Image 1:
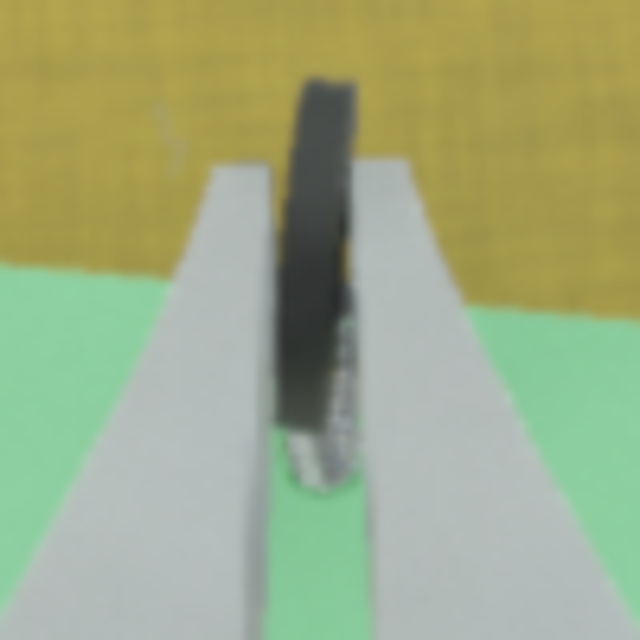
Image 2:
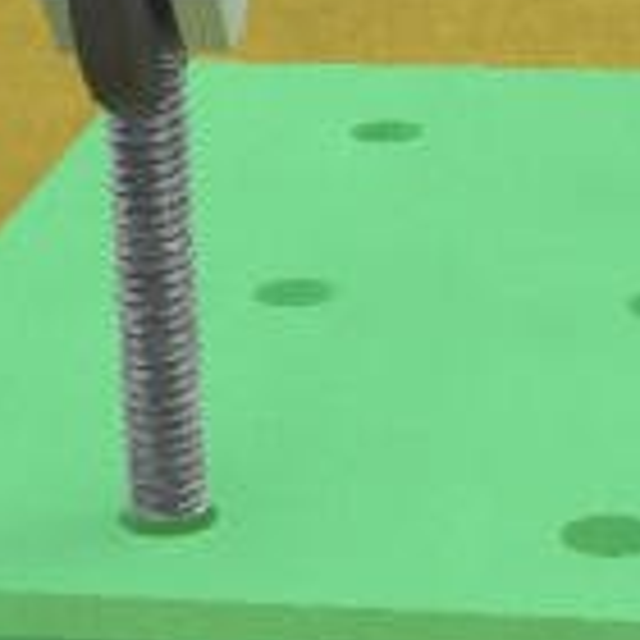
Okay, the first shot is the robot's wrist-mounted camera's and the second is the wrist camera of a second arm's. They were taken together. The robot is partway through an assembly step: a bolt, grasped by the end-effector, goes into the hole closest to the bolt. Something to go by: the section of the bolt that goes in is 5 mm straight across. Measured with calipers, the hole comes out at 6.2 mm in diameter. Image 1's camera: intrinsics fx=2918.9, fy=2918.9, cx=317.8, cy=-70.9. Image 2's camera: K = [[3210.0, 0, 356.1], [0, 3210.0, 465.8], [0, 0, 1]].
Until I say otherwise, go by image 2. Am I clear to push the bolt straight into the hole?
Yes. It's lined up and straight, so guide it straight in.
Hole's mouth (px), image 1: (324, 454)
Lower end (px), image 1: (324, 455)
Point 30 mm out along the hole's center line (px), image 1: (316, 291)
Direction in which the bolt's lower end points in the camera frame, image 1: [0.02, 0.48, 0.87]
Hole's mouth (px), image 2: (168, 516)
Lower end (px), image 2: (168, 507)
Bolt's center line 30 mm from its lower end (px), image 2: (141, 23)
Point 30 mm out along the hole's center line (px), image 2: (141, 32)
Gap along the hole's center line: 0.5 mm
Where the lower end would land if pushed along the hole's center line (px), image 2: (168, 515)
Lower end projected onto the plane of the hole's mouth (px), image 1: (324, 458)
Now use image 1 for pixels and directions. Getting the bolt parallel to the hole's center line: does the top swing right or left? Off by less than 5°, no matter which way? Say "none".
none
